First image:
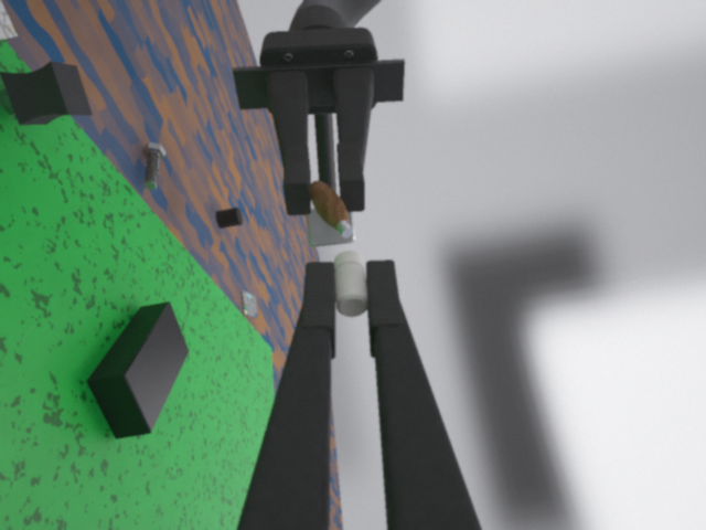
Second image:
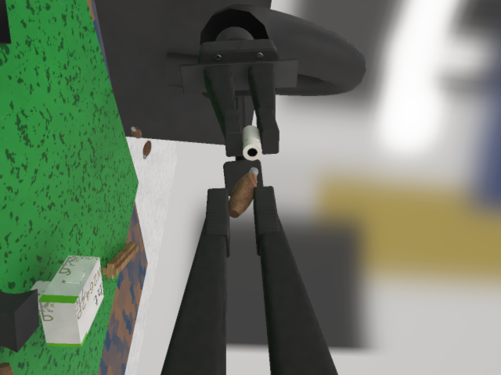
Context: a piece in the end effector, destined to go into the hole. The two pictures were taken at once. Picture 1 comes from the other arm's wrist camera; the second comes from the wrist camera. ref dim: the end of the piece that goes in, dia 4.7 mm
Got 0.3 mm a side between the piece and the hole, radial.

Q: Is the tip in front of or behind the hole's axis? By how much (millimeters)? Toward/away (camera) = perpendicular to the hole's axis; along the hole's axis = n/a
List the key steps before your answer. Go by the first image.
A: Tip at (347, 233), hole at (348, 261)
Gap along the axis ≈ 11.9 mm
Pushed straight in, it lands at (349, 252)
Its miss has a component of 9.2 px toward the viewer
Scale that way ≈ 2.12 px/mm
Offset = 9.2 / 2.12 = 4.3 mm
Answer: 4.3 mm in front

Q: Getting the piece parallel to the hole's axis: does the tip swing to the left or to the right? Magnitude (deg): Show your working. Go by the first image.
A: Tip at (347, 233)
30 mm back along its center line: (319, 192)
If it were straight, that would be at (343, 191)
The difference has a component of 23.3 px to the left
At about 2.35 px/mm, that's 23.3 / 2.35 = 9.9 mm
Its tail end leans asin(9.9 / 30) = 19° that way, so its tip points to the right
Answer: 19° left

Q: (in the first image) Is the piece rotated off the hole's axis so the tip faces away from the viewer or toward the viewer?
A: Away
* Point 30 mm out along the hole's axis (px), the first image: (344, 216)
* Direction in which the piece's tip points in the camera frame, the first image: [0.40, 0.62, -0.67]
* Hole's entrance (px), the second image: (252, 152)
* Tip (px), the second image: (254, 170)
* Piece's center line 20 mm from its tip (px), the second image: (243, 193)
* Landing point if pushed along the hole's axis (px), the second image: (253, 158)

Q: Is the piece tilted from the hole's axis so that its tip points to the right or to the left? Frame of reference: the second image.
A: Right
